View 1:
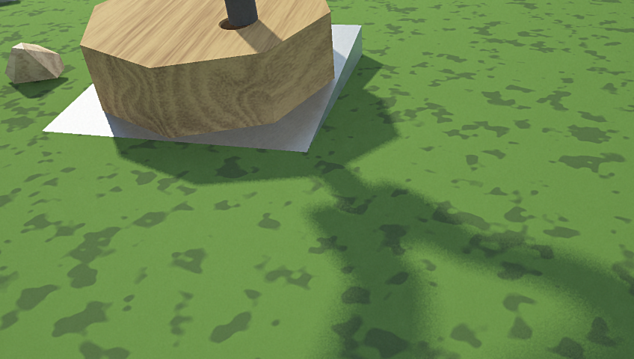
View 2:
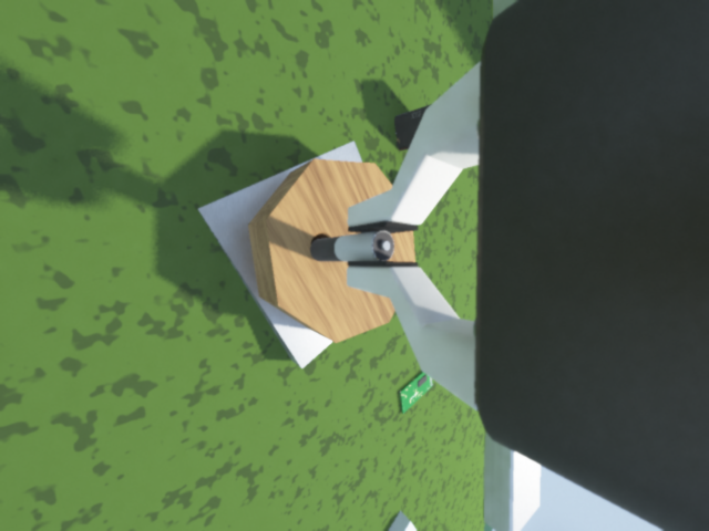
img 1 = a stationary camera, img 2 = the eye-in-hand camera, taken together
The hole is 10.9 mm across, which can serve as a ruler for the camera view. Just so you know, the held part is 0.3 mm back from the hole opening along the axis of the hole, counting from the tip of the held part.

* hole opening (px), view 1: (235, 22)
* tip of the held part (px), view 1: (243, 20)
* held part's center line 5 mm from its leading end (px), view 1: (241, 7)
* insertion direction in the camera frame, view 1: [0.07, 0.79, 0.61]
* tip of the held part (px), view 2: (319, 250)
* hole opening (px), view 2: (322, 245)
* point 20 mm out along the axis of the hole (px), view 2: (346, 244)
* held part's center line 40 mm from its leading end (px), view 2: (376, 246)
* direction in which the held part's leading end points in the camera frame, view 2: [-0.59, -0.01, 0.80]
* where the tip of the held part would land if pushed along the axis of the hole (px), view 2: (319, 250)
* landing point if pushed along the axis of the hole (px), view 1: (243, 21)

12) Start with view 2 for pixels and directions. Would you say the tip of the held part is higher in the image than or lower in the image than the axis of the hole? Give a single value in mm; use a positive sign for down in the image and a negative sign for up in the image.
2.4

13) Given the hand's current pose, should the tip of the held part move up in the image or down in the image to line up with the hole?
up

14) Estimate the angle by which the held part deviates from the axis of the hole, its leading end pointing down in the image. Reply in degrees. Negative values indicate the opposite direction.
2.1

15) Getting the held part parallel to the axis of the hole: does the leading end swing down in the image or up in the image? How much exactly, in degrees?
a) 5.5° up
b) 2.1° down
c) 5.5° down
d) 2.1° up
d

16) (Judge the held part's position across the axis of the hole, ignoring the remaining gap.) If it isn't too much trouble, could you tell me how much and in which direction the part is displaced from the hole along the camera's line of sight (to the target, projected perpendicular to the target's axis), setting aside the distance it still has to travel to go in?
1.7 mm toward the camera

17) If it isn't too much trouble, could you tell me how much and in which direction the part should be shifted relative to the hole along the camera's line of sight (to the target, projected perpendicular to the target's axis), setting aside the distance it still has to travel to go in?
1.7 mm away from the camera

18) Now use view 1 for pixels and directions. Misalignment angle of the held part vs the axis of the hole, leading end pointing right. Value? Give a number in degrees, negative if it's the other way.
1.7

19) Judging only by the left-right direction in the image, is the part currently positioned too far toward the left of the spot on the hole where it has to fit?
No
